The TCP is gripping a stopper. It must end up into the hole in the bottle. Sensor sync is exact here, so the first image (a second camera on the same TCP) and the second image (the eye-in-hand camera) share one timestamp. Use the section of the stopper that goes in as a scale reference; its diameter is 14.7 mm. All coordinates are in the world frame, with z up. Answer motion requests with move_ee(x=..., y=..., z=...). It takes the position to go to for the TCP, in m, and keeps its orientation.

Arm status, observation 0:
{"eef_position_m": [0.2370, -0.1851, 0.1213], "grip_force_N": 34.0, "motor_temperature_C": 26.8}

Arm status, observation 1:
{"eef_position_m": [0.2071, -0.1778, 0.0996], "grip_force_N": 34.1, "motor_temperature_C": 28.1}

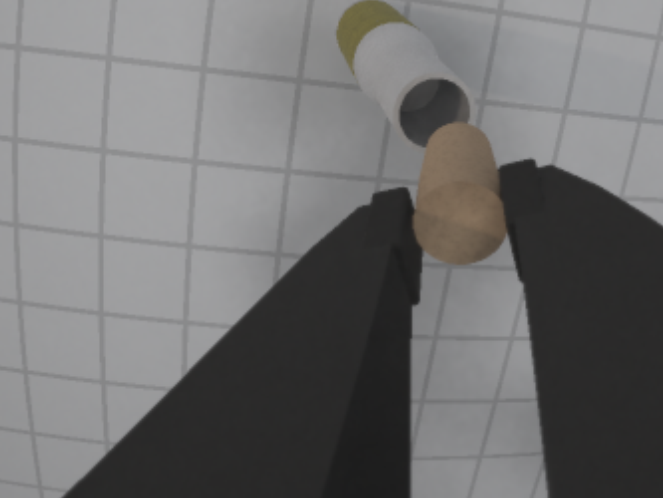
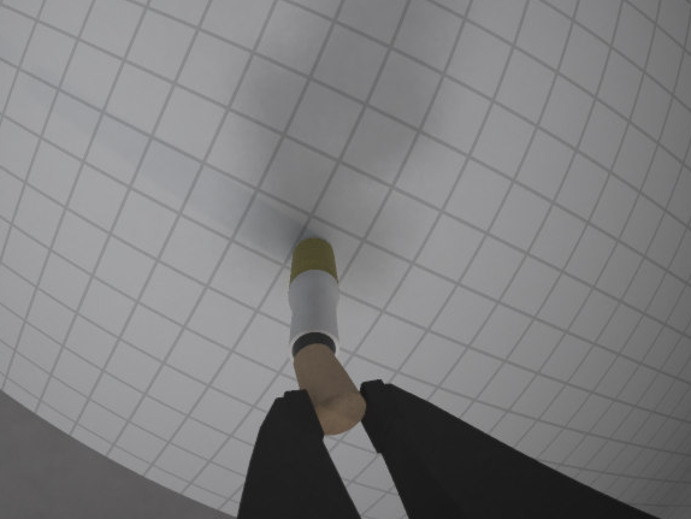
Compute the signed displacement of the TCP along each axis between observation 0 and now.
[-0.0299, 0.0073, -0.0217]
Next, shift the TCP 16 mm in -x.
move_ee(x=0.1911, y=-0.1778, z=0.0996)
